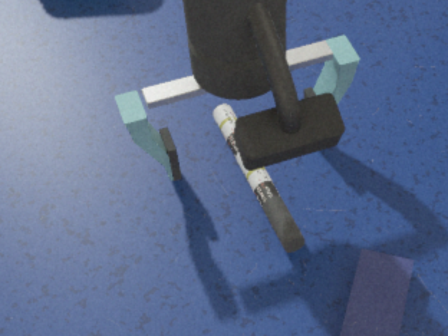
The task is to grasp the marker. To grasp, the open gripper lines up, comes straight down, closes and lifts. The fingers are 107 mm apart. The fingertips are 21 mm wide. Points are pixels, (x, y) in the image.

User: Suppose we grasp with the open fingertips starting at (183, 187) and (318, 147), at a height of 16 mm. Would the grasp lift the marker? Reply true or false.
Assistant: false
